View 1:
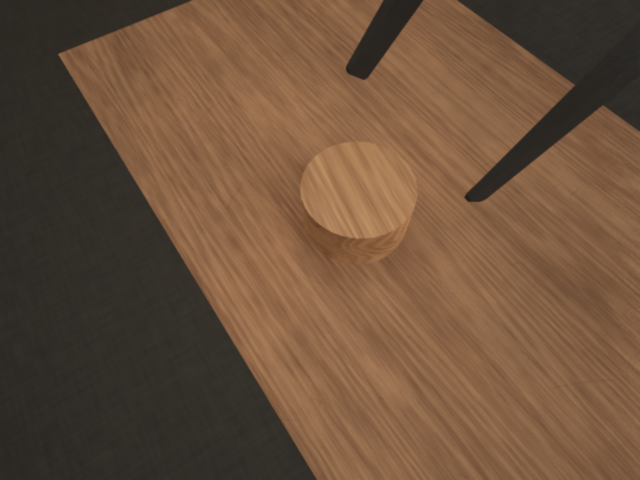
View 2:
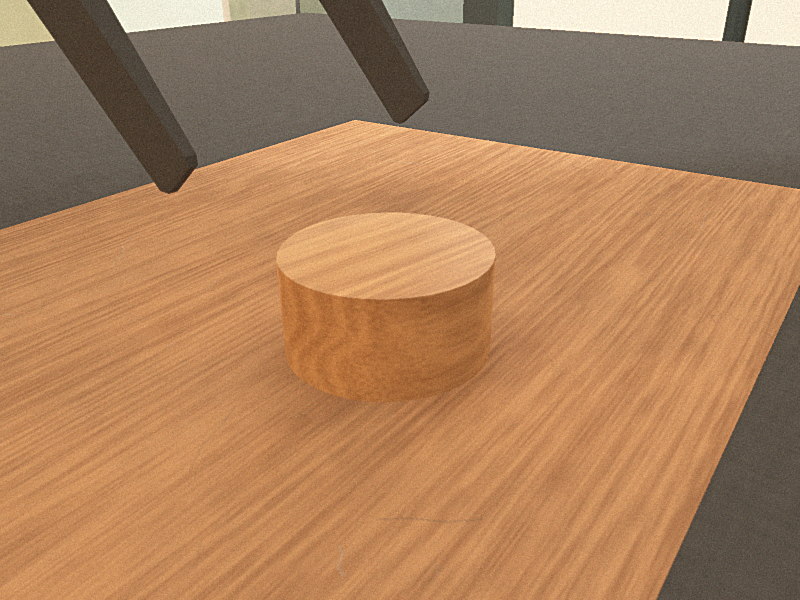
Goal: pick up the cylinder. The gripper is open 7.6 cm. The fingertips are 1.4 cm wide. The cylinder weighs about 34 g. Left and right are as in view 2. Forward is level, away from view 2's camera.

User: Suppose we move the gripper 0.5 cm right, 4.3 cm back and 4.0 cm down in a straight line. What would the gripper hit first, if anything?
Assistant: The cylinder
